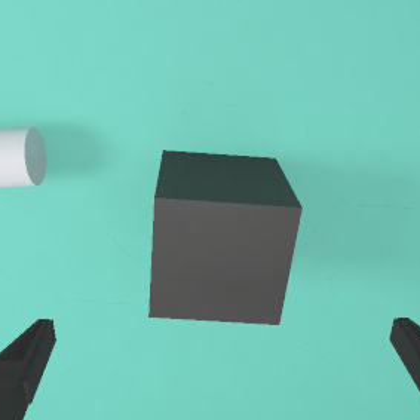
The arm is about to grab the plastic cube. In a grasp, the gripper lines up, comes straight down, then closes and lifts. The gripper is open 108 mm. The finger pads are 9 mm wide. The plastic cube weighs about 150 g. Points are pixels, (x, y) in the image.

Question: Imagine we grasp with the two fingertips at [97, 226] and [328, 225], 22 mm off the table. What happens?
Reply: It's held firmly, and lifts cleanly.
